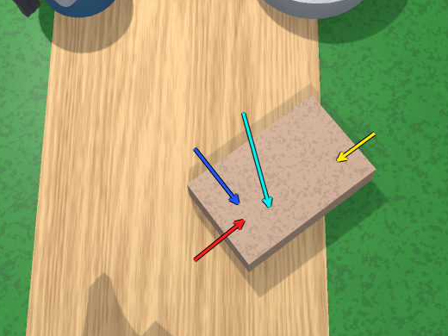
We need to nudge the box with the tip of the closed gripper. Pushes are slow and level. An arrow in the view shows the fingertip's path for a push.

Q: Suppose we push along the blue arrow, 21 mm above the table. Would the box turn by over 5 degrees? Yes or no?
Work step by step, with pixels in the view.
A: The push goes from [195, 149] to [237, 202].
In the view, it goes mostly down.
The center of mass is at [281, 182].
The push's line passes left of the center of mass.
Pushing down, left of the center of mass, turns it counterclockwise.
Answer: Yes
